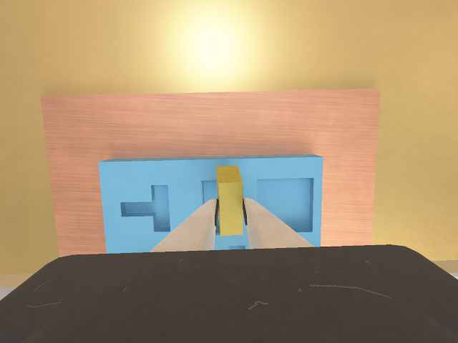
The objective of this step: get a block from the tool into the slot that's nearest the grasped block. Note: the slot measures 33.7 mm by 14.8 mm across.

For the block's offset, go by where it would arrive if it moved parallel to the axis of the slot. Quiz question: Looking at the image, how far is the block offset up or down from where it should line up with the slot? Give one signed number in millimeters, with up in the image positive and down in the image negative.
+12.6 mm

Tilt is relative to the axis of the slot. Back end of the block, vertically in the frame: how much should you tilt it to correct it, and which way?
14°, up

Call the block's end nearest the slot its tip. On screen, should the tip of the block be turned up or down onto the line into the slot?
down

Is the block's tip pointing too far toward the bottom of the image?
No

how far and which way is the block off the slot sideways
7.7 mm right

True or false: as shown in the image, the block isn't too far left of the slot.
True

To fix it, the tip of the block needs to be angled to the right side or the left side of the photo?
It needs to be angled to the right side.

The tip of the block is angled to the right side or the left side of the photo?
It is angled to the left side.
